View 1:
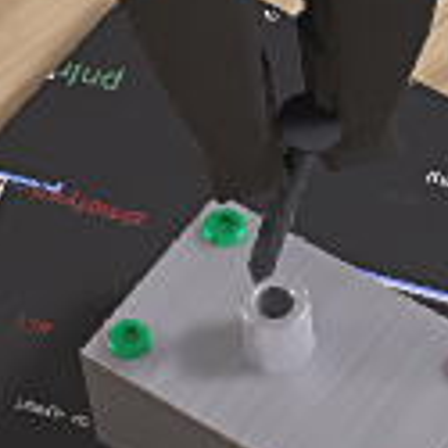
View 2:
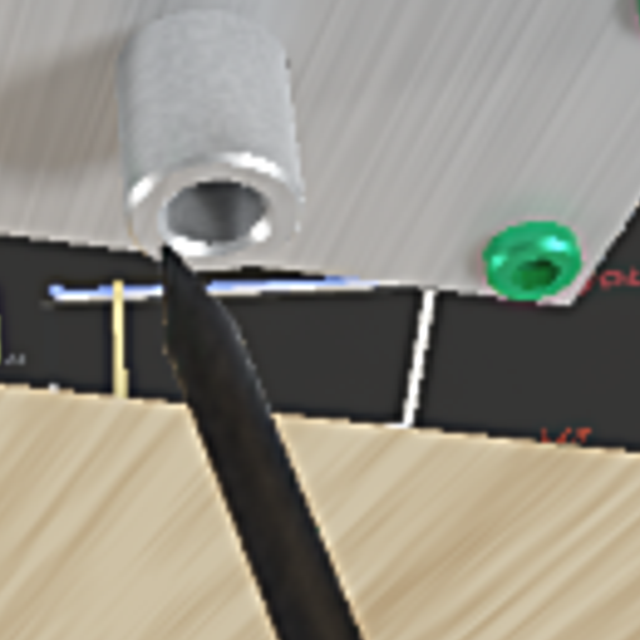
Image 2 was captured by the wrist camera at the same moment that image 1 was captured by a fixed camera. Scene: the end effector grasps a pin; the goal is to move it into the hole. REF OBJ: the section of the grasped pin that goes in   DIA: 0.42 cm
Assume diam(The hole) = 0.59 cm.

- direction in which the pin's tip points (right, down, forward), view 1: [-0.16, 0.41, 0.90]
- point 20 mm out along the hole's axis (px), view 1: (265,224)
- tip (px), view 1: (255,283)
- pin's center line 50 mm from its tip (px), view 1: (306,135)
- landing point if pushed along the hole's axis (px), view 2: (162,214)
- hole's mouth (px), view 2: (215,219)
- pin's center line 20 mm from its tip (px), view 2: (284,548)
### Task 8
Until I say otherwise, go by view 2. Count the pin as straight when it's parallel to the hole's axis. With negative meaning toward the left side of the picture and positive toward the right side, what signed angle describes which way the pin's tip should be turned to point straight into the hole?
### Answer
+14°
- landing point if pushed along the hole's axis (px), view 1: (256,292)
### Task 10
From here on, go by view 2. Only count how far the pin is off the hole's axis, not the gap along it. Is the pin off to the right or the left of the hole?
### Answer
It's off to the left.
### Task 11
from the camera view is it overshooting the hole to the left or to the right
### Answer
to the left
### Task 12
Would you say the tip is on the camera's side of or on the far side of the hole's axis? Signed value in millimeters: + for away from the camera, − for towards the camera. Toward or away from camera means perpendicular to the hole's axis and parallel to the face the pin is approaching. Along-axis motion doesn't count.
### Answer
-0.8
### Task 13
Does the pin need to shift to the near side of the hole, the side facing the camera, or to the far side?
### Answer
far
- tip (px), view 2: (165,246)
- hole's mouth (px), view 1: (274,300)
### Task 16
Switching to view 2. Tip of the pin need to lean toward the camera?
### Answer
No
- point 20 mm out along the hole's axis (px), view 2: (244,511)
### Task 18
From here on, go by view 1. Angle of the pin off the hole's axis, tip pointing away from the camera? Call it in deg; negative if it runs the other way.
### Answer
11
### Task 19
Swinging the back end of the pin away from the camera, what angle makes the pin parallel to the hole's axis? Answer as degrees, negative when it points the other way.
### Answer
11
